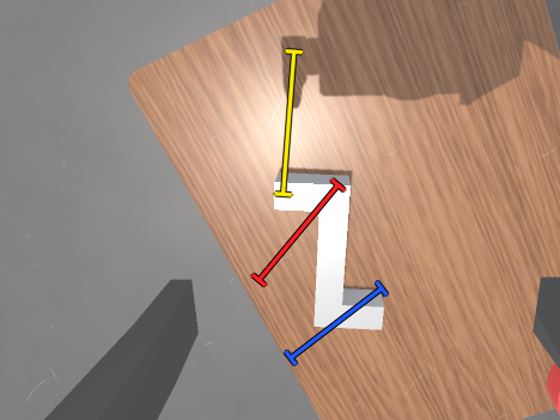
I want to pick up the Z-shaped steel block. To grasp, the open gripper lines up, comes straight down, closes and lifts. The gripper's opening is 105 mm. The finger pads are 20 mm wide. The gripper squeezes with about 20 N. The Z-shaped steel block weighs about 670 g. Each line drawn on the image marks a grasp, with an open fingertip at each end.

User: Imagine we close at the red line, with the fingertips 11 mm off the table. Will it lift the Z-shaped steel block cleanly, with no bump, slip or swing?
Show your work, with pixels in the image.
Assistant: Open fingertips: (258, 280) and (338, 185)
Way in: a finger hits the Z-shaped steel block at (348, 197).
Answer: No.
